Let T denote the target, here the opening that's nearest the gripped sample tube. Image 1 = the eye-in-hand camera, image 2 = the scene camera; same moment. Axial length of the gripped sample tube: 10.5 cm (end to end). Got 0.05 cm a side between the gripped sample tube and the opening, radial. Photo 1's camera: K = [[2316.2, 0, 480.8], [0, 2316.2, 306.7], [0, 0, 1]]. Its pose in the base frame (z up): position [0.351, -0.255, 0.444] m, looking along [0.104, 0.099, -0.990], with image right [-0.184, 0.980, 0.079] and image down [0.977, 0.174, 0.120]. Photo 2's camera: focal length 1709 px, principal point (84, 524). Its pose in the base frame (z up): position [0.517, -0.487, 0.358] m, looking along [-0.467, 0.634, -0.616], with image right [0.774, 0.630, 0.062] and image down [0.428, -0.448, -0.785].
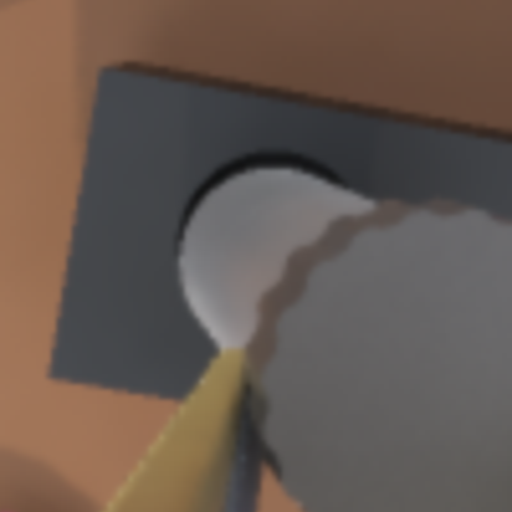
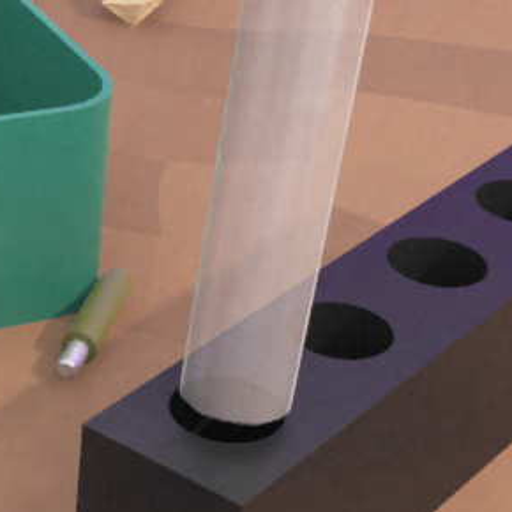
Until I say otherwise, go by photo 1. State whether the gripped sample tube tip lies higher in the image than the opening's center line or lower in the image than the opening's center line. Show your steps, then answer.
Tip at (272, 261), opening at (274, 247)
Gap along the axis ≈ 2.6 mm
Pushed straight in, it lands at (273, 258)
Its miss has a component of 11.5 px toward the bottom of the picture
Scale that way ≈ 8.59 px/mm
Offset = 11.5 / 8.59 = 1.3 mm
Answer: lower

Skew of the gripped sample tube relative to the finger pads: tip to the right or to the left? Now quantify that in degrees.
12° left

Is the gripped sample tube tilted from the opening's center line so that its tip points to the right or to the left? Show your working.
Tip at (272, 261)
50 mm back along its center line: (336, 310)
If it were straight, that would be at (267, 314)
The difference has a component of 68.7 px to the right
At about 10.71 px/mm, that's 68.7 / 10.71 = 6.4 mm
Its rear end leans asin(6.4 / 50) = 7° that way, so its tip points to the left
Answer: left
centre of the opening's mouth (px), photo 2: (226, 409)
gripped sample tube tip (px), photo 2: (234, 400)
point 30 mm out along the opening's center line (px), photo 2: (245, 271)
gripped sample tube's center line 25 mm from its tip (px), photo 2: (256, 278)
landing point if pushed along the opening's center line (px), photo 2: (232, 411)

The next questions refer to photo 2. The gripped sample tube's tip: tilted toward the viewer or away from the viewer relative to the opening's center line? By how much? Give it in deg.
7° toward

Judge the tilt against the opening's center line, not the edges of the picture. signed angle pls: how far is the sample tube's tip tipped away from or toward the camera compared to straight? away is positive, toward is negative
-7°
